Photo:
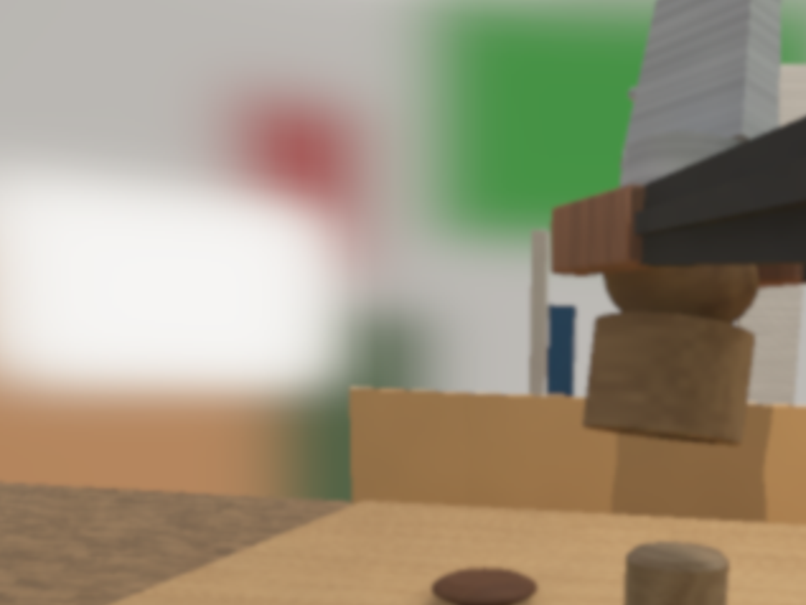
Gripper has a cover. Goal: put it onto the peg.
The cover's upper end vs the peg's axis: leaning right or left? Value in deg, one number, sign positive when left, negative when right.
-4

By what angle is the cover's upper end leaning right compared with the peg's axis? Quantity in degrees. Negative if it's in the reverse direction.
4

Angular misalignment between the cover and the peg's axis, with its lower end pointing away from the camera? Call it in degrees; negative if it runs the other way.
-8

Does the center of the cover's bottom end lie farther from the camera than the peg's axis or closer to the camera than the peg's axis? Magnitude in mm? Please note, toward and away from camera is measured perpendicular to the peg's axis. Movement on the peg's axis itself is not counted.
Unclear from this view: somewhere between 1.0 mm farther and 11.0 mm farther. I'd look again from closer, or from another side.
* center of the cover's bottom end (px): (661, 436)
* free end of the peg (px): (677, 551)
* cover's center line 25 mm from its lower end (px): (676, 314)
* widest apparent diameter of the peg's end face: 89 px
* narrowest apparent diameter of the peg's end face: 20 px
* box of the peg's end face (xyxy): [633, 541, 722, 562]
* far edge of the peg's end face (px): (677, 541)
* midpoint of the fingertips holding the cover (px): (649, 251)
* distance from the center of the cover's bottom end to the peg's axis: 5.1 mm
